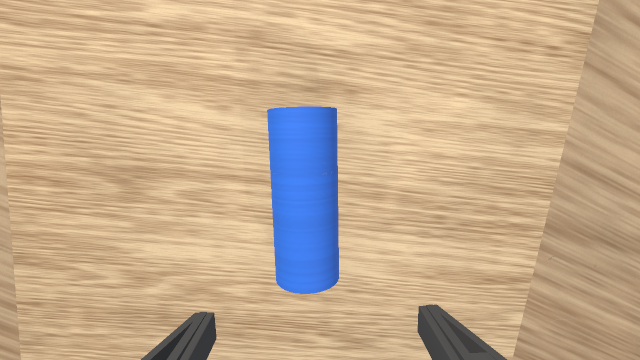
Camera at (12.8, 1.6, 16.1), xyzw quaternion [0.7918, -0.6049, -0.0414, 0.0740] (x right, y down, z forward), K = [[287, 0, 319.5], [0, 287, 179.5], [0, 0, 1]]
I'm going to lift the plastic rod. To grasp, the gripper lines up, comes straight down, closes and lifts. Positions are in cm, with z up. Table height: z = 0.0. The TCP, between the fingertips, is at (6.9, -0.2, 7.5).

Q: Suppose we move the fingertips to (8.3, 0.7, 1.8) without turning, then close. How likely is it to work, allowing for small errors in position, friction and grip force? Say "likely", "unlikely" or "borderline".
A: likely

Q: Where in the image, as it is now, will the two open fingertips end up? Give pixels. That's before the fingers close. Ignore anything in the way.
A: (242, 223) and (370, 220)

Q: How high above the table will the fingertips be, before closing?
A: 1.8 cm
